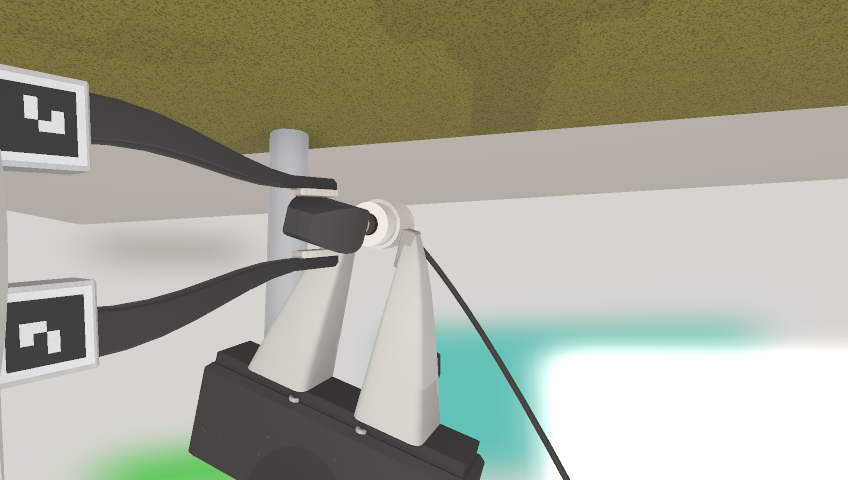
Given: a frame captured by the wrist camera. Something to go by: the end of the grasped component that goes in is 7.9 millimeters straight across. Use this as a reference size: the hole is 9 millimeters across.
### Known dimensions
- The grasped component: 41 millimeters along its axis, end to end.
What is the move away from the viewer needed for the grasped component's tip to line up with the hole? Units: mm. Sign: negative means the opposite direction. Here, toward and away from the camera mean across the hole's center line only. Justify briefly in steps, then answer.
Tip at (365, 223), hole at (367, 224)
Gap along the axis ≈ 18.5 mm
Pushed straight in, it lands at (387, 224)
Its miss has a component of 19.5 px toward the viewer
Scale that way ≈ 2.3 px/mm
Offset = 19.5 / 2.3 = 8.5 mm
Answer: +8.5
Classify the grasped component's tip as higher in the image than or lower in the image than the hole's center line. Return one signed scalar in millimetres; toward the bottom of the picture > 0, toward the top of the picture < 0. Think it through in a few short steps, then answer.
Tip at (365, 223), hole at (367, 224)
Gap along the axis ≈ 18.5 mm
Pushed straight in, it lands at (387, 224)
Its miss has a component of 0.3 px toward the top of the picture
Scale that way ≈ 2.55 px/mm
Offset = 0.3 / 2.55 = 0.1 mm
Answer: -0.1
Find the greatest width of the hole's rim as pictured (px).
23
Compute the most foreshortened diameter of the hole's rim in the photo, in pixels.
20
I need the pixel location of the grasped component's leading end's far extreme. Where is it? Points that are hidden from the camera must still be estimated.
(355, 223)
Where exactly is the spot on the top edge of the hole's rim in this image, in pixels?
(367, 212)
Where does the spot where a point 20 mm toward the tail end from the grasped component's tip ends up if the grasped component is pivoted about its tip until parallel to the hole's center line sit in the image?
(336, 223)
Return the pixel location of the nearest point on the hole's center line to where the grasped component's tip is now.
(344, 223)
